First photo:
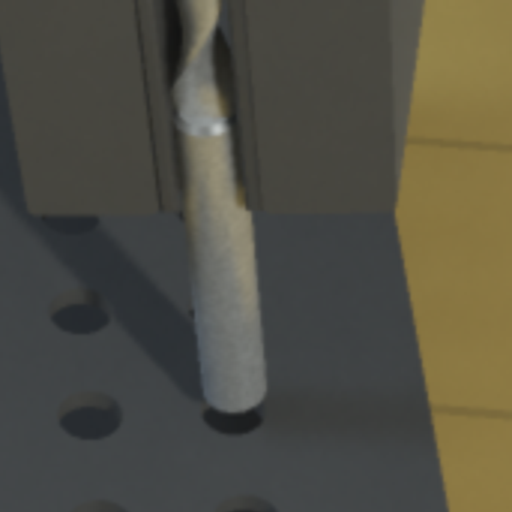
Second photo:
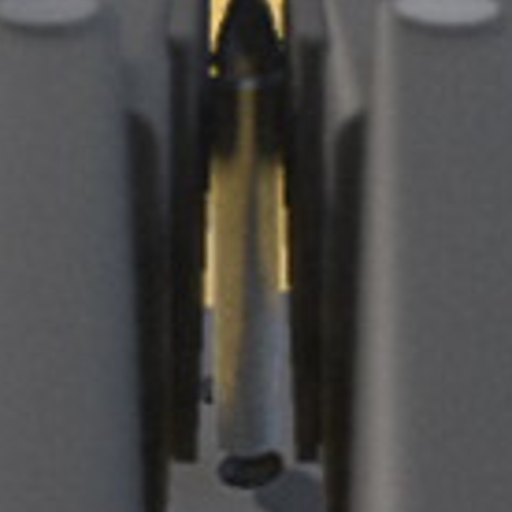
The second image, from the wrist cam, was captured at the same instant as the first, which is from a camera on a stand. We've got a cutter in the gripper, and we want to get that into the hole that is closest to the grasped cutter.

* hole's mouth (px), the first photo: [232, 410]
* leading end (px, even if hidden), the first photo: [235, 392]
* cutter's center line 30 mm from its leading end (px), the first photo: [206, 106]
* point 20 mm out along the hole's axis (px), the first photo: [250, 226]
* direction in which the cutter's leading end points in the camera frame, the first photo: [0.12, 0.58, 0.80]
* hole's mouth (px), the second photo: [250, 467]
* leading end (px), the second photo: [246, 442]
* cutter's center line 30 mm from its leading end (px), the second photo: [246, 69]
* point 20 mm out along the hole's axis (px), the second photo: [214, 230]
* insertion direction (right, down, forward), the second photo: [0.13, 0.95, 0.28]
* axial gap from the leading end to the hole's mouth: 2.2 mm
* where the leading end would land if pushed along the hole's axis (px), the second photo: [250, 467]
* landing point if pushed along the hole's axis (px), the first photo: [233, 411]
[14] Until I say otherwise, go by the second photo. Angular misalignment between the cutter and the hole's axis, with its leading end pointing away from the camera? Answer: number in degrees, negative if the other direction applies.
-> -1
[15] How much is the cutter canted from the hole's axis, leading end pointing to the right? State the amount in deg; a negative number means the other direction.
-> -8
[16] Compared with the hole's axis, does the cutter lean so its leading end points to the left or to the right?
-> left
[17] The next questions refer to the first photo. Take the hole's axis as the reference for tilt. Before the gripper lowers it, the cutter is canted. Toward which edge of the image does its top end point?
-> Left
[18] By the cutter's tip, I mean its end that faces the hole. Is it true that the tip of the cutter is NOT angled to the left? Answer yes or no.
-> yes
